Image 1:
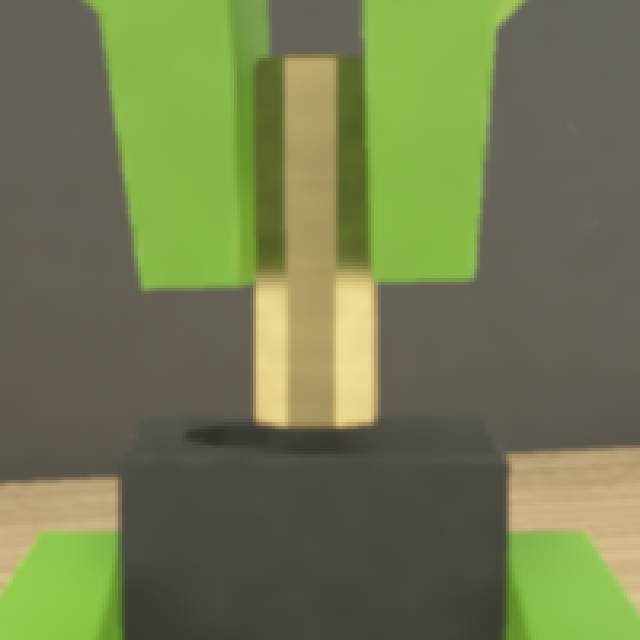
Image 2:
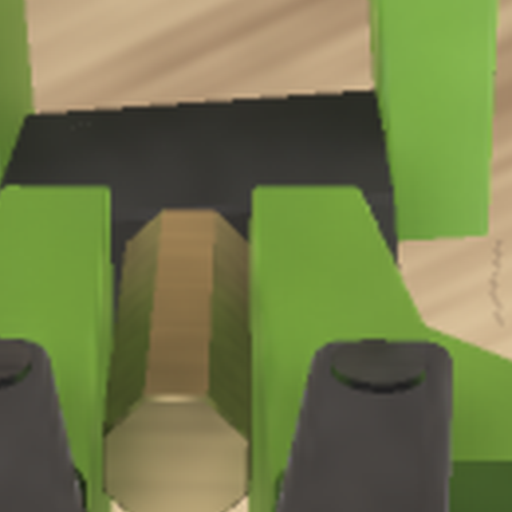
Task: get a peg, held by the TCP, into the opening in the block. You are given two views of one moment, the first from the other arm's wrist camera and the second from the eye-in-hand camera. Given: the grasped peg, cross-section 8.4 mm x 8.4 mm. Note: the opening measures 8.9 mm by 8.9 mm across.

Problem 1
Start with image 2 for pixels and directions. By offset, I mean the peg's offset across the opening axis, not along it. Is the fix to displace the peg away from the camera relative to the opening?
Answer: Yes

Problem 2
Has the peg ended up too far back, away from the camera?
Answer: No

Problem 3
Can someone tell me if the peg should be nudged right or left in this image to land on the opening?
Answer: It should be nudged right.

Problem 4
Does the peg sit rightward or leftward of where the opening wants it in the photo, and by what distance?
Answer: Leftward, 6 mm

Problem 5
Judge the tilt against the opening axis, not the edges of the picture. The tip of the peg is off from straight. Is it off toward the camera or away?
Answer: toward

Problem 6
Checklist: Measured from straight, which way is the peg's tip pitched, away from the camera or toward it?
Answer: The tip is pitched 3° toward the camera.

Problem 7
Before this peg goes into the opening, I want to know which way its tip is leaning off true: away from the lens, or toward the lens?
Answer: Toward the lens
